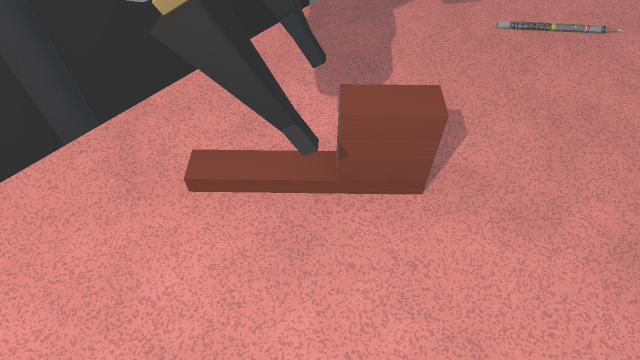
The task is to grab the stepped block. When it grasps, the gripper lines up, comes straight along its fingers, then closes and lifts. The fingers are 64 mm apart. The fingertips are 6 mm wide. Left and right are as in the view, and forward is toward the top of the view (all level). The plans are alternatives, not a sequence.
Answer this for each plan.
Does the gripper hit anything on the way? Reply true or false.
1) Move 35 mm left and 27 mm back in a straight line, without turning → false
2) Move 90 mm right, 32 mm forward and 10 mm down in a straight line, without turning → true
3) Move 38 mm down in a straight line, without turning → false
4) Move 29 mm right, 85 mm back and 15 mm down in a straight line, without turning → true
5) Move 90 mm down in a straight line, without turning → true
